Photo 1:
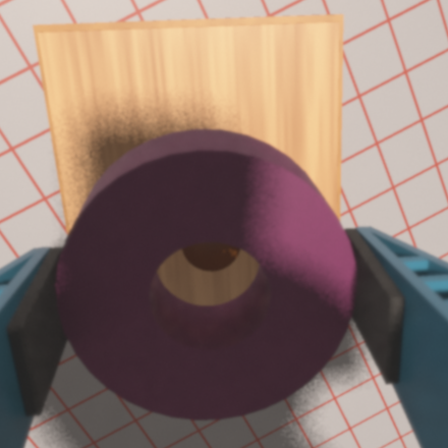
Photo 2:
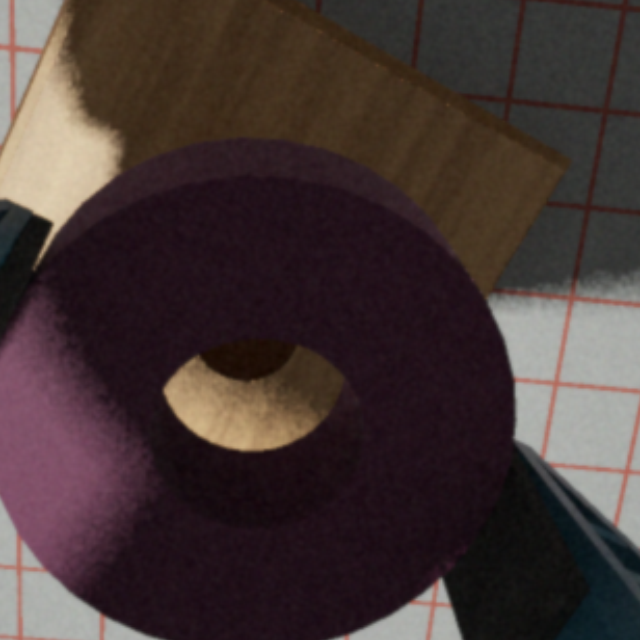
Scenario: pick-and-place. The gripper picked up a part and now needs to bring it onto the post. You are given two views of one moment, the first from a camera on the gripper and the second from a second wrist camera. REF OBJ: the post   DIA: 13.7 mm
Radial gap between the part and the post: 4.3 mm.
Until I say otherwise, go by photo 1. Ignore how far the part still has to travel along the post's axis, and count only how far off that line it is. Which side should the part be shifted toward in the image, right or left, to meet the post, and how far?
Right, 0.9 mm
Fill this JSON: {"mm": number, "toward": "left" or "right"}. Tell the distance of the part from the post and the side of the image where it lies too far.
{"mm": 0.9, "toward": "left"}
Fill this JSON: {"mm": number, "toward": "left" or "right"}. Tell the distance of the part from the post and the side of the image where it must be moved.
{"mm": 0.9, "toward": "right"}
